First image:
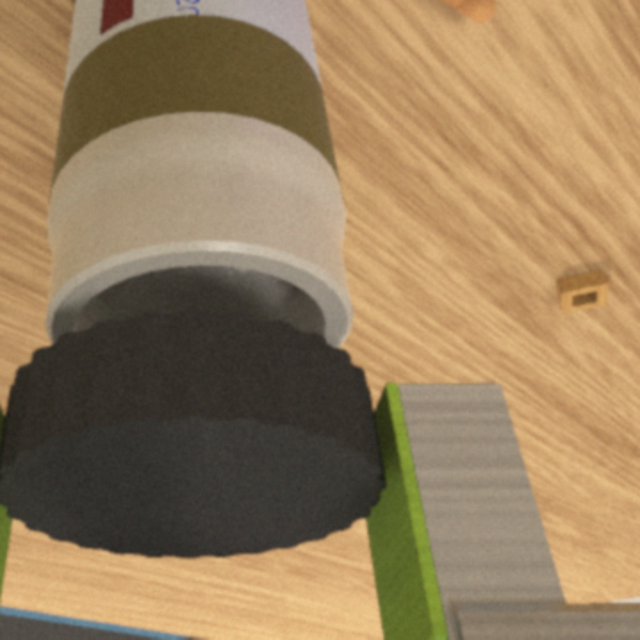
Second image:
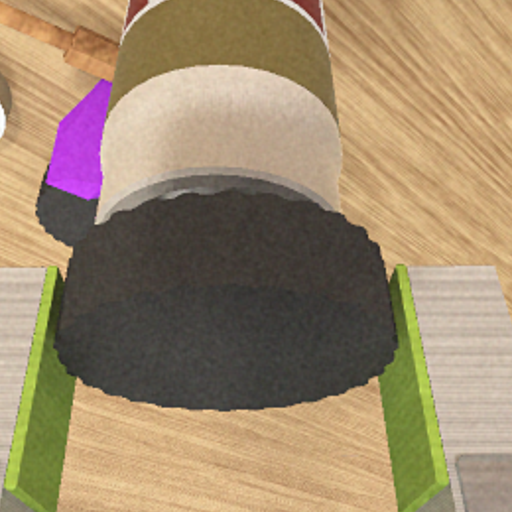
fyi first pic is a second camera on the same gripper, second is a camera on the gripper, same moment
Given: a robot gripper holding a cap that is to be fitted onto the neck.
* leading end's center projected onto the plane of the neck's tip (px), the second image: (227, 232)
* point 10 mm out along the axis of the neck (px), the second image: (217, 300)
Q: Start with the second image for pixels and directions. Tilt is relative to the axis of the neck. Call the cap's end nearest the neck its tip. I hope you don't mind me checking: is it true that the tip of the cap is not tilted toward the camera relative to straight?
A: No
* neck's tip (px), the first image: (200, 336)
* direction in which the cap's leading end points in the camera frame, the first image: [-0.01, -0.76, 0.65]
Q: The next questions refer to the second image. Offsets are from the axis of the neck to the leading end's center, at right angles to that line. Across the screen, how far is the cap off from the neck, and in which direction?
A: 1.5 mm to the right
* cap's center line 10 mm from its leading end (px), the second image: (226, 338)
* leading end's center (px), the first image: (190, 407)
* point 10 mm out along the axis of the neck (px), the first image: (201, 402)
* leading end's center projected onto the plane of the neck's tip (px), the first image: (189, 353)
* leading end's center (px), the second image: (226, 277)
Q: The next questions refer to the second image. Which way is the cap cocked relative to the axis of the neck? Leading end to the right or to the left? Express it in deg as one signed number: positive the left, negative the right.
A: 1
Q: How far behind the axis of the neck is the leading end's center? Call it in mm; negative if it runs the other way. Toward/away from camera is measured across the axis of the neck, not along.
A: -4.8
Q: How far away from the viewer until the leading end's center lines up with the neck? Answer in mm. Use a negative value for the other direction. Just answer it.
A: 4.8
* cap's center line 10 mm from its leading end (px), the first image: (190, 477)
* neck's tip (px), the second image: (218, 247)
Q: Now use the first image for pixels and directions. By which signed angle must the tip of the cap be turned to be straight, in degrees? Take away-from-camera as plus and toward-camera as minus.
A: -2°
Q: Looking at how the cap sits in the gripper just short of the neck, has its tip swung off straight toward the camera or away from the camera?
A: Its tip has swung 2° away from the camera.
